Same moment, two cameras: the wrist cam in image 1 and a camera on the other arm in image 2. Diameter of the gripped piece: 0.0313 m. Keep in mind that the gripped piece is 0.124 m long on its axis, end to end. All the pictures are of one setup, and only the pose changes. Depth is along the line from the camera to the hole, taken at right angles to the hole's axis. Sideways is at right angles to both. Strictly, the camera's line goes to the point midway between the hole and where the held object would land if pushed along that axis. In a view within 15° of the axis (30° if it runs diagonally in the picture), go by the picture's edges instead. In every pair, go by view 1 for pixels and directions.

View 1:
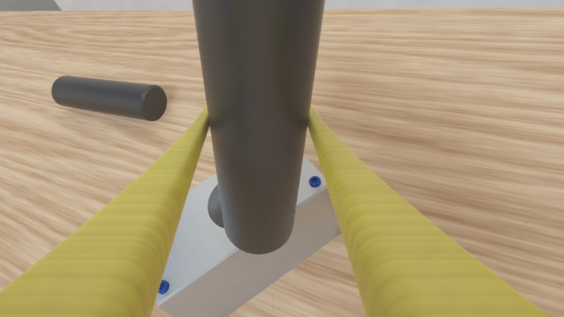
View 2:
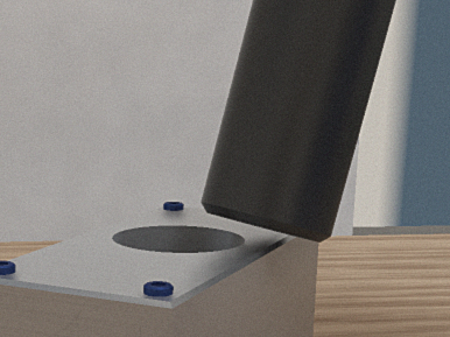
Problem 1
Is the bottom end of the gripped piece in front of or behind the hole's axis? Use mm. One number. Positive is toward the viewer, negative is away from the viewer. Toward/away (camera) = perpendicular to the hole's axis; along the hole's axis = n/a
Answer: +20
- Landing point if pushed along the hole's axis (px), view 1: (261, 226)
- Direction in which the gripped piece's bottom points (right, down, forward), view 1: [0.00, 0.69, 0.72]

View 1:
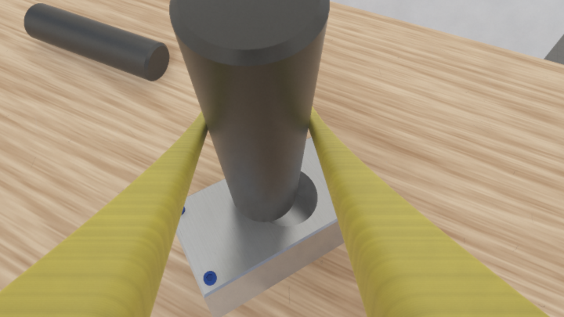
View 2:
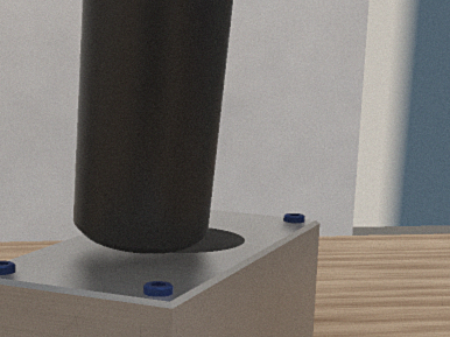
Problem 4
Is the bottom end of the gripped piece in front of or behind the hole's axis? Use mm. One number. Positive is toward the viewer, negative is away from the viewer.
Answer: 0
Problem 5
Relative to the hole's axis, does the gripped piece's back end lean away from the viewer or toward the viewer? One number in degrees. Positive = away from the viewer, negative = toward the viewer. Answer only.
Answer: -10.1
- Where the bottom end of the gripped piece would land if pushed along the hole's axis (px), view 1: (263, 192)
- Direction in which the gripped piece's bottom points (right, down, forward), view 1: [0.04, 0.48, 0.88]

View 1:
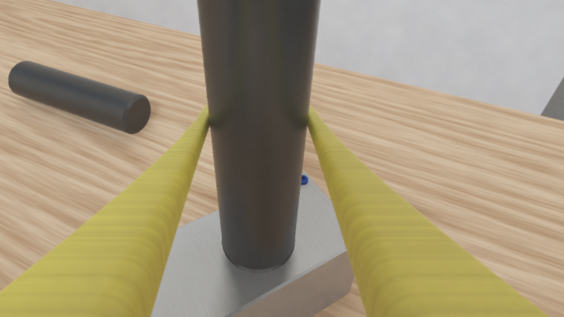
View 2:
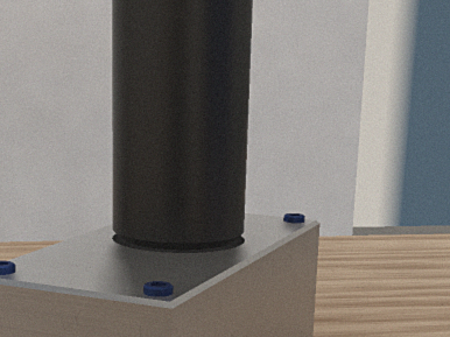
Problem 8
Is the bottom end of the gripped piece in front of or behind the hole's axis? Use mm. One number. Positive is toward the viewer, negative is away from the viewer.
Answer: 0
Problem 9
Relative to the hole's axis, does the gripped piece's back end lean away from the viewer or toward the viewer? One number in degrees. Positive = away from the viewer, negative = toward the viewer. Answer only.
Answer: 0.0
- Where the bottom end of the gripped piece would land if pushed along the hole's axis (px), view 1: (258, 238)
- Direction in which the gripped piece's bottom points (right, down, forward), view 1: [0.00, 0.78, 0.63]

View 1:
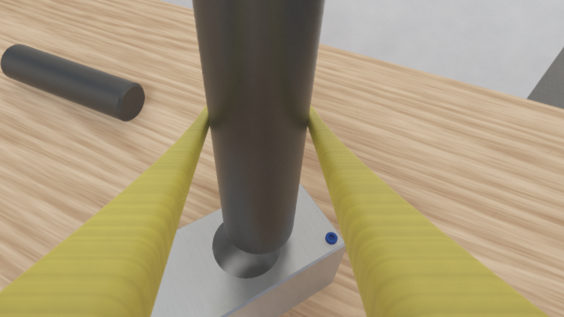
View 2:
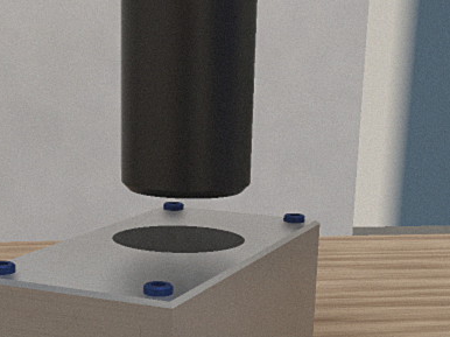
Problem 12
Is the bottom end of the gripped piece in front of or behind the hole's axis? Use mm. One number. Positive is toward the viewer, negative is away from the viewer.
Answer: -5
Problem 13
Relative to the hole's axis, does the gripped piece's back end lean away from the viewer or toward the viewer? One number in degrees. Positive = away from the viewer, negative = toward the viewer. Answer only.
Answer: 0.0
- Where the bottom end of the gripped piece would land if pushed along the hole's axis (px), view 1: (258, 233)
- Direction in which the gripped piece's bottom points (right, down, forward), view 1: [0.00, 0.69, 0.72]

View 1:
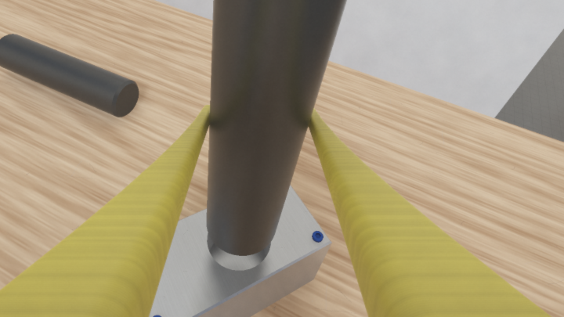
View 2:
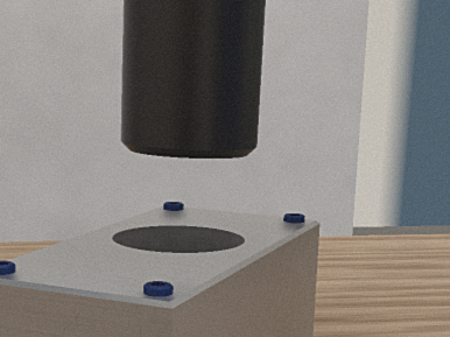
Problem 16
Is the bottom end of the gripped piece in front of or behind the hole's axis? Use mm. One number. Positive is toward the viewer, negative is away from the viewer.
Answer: +3
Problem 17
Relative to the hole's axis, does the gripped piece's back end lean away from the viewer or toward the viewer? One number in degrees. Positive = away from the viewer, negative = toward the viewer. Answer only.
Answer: +0.4
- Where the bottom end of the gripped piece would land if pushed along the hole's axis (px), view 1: (239, 244)
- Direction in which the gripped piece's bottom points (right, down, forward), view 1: [-0.11, 0.70, 0.71]
